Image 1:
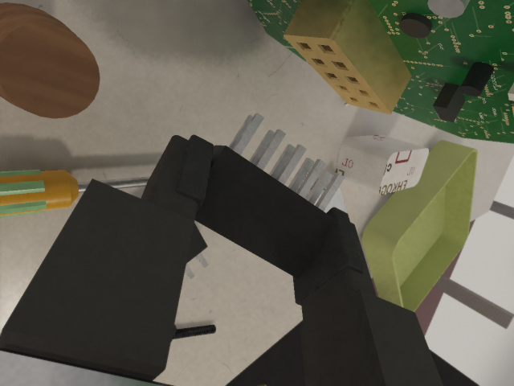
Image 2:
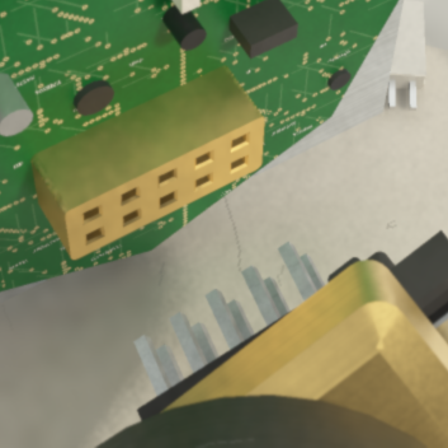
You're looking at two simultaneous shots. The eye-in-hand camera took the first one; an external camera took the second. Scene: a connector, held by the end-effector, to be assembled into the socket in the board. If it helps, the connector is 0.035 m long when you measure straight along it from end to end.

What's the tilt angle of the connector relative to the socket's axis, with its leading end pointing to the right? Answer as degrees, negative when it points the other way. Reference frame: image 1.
4
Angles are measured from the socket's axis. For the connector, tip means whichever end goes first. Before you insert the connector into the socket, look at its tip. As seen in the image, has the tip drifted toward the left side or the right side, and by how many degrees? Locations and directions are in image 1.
The right side, 4 degrees
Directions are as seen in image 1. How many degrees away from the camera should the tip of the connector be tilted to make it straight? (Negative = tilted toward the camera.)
-6°
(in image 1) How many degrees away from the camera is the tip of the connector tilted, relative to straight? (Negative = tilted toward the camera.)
6°
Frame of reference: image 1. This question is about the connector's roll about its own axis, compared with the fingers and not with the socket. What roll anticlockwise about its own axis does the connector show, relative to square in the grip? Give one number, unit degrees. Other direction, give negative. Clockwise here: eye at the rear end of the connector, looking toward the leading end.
2
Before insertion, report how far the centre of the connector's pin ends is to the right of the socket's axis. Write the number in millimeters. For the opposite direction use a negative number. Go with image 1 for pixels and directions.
-2
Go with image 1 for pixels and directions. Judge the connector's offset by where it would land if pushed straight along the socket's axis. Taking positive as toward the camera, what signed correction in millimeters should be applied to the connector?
-1 mm
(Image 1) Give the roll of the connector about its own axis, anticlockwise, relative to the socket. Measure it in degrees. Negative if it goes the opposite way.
28
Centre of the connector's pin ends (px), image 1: [296, 146]
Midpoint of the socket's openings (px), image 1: [341, 78]
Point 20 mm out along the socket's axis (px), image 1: [311, 136]
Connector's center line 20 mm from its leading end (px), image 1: [262, 200]
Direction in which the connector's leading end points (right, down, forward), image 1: [0.53, -0.85, 0.02]
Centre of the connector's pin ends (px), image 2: [222, 298]
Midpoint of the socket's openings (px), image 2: [167, 188]
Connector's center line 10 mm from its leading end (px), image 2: [244, 344]
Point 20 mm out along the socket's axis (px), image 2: [220, 269]
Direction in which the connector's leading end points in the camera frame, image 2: [-0.40, -0.77, 0.50]
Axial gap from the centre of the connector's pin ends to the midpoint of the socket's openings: 25 mm
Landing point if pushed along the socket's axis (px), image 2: [156, 197]
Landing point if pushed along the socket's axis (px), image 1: [335, 73]
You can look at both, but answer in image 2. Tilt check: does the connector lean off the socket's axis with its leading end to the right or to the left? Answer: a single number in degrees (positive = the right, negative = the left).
7
